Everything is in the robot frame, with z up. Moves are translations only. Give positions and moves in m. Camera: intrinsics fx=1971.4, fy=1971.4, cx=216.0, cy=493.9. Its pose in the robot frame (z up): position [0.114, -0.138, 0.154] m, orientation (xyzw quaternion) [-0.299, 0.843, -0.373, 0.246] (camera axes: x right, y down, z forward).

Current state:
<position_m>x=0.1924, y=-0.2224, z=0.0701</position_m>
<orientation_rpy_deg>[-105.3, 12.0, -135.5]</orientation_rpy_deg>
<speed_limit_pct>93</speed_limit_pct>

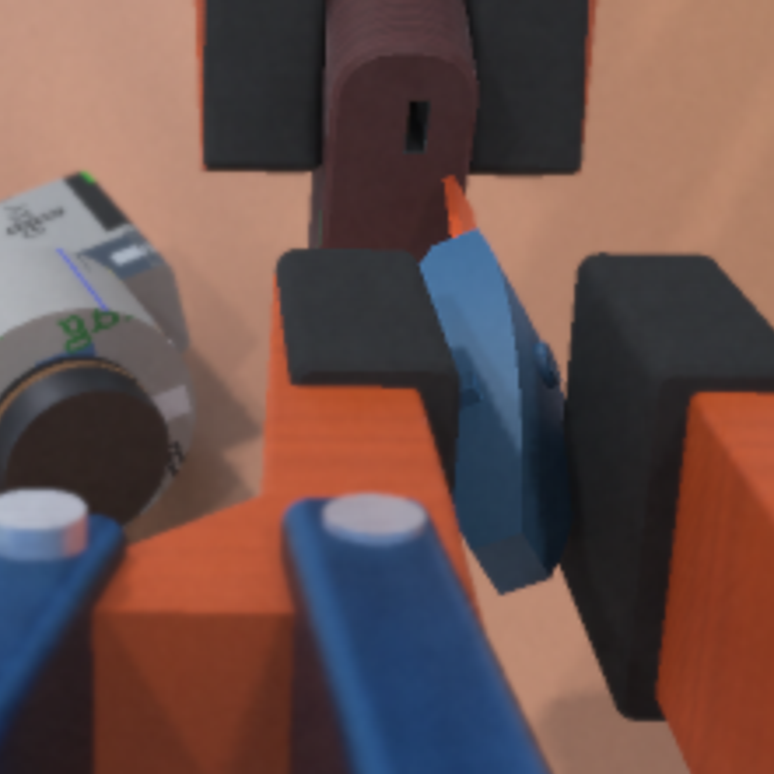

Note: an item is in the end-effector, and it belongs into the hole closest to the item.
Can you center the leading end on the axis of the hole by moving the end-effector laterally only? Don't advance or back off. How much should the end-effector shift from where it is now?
x=0.0013, y=0.0023, z=0.0061
